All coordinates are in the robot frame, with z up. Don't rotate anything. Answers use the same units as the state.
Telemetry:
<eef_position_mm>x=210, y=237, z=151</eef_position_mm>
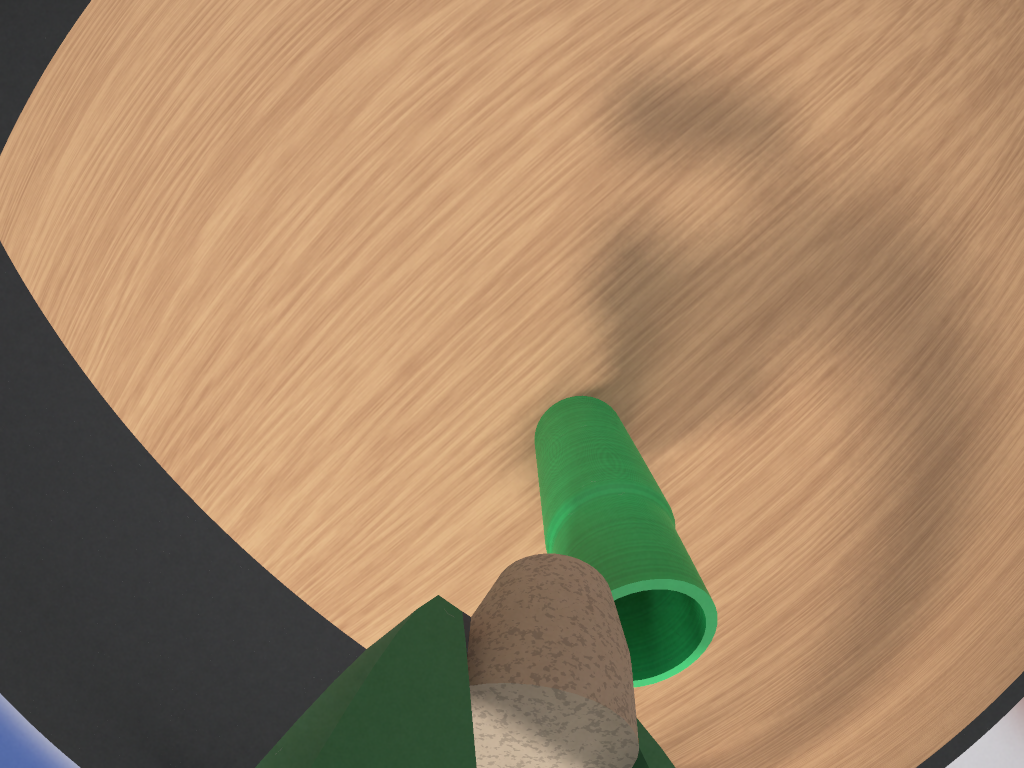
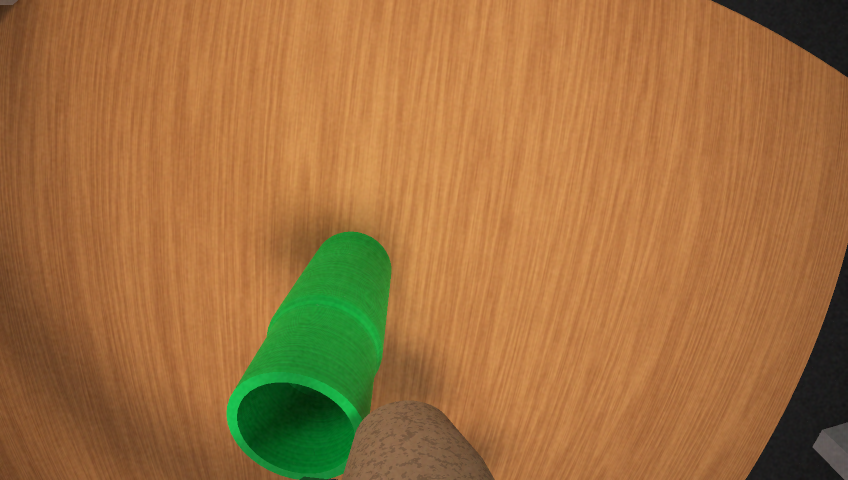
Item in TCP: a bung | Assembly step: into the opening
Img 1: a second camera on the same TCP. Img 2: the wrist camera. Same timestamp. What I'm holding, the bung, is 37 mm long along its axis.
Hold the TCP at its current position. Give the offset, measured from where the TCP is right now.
x=0, y=0, z=0
